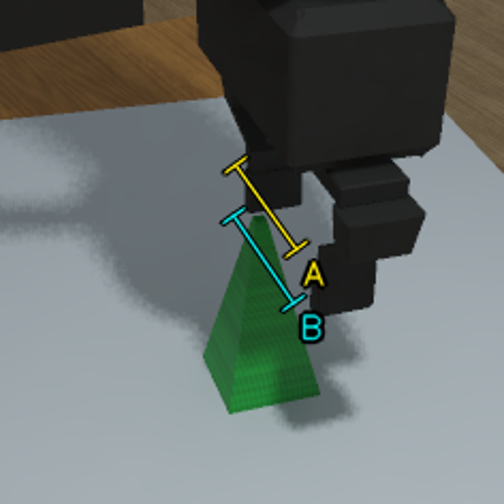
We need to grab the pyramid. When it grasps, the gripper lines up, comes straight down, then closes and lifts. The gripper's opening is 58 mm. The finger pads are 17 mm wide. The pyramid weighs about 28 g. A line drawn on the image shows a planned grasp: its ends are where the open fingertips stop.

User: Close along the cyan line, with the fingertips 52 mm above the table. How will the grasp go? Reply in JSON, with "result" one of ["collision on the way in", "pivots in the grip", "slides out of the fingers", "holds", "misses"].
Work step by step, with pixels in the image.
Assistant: Open fingertips: (233, 215) and (293, 303)
Way in: clear.
The fingers overlap it by 14 mm from their tips.
Width at the pads: 10 mm
Once gripped, the pads press on it about 15° from head-on.
Weight: about 28 g
Center of mass: (260, 335), 0 mm horizontally from the middle of where it's gripped
The pads can hold that.
Answer: {"result": "holds"}
